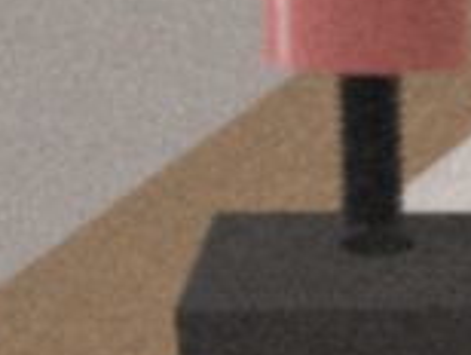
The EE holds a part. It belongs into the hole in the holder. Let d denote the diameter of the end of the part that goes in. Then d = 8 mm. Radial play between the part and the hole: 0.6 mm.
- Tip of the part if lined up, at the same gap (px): (376, 223)
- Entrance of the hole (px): (376, 243)
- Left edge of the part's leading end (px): (340, 224)
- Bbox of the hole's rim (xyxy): [338, 231, 414, 256]
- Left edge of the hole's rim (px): (338, 244)
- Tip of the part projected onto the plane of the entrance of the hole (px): (373, 244)
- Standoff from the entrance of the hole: 3 mm
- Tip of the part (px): (372, 224)
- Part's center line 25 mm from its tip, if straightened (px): (367, 3)
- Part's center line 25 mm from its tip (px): (368, 2)
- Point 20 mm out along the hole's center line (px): (373, 73)
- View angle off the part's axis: 76 degrees
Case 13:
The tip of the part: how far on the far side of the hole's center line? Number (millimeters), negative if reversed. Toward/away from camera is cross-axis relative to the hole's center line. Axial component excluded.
0
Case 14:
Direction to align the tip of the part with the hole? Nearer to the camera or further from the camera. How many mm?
0 mm
